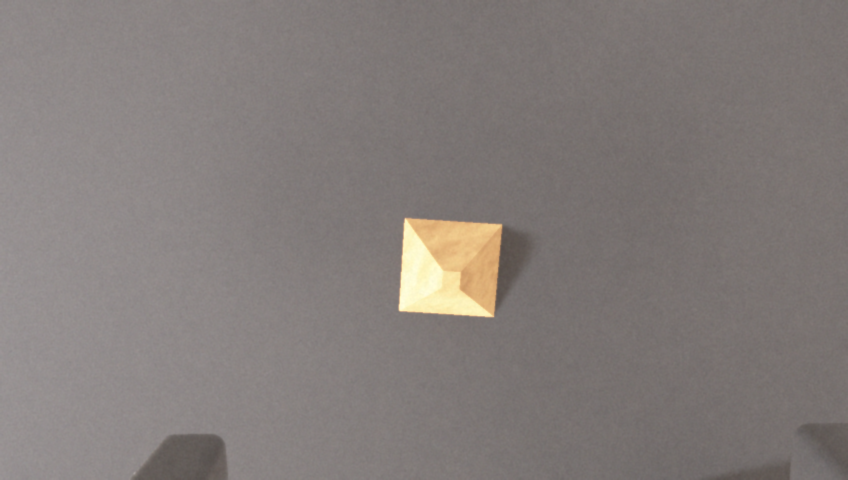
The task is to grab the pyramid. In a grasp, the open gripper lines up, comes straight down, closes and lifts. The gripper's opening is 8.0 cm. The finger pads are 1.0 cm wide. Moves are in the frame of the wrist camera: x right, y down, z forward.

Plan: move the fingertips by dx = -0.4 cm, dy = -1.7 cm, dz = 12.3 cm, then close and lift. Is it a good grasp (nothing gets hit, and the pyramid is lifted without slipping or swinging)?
No.

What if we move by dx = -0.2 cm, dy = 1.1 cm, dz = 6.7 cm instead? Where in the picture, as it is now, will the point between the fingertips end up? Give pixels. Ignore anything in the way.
(467, 431)

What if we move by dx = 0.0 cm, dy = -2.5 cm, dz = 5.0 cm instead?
(480, 273)

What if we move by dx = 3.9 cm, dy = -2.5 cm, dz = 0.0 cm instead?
(784, 285)
